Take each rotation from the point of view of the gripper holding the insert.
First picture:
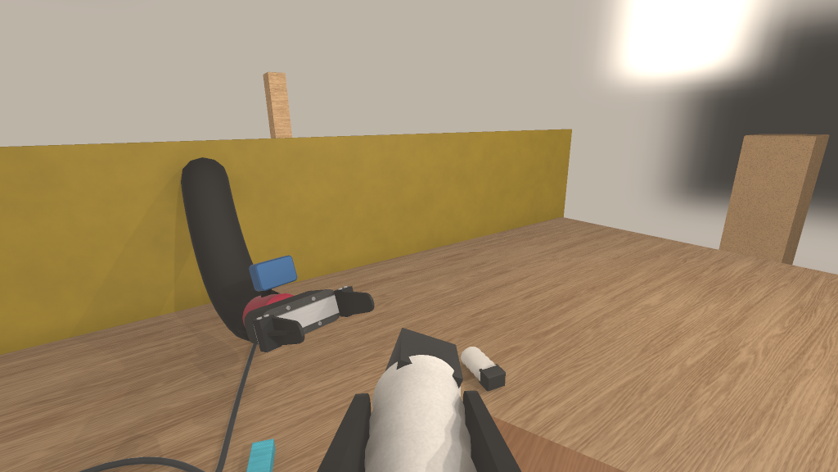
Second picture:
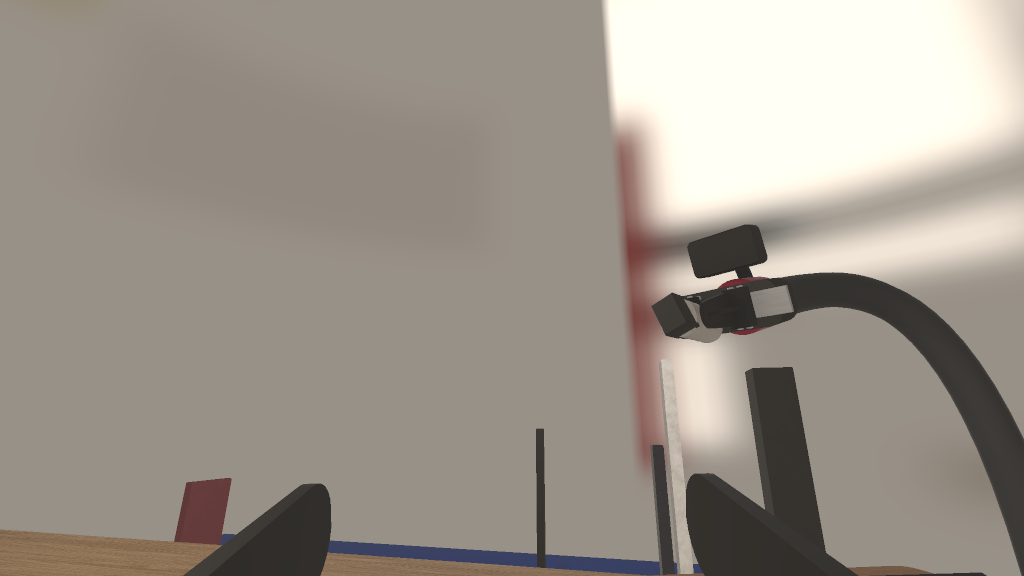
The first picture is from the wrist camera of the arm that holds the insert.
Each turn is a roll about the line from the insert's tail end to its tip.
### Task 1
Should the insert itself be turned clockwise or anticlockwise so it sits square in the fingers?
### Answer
Anticlockwise
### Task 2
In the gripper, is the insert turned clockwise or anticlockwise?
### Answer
Clockwise
